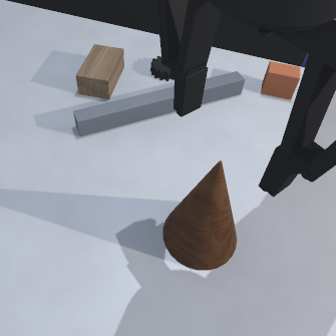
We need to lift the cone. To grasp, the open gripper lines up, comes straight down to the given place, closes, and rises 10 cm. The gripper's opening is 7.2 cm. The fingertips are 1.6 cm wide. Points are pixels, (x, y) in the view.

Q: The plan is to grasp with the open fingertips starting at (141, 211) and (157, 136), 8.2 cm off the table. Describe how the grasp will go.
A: The fingers miss it, and close on air.
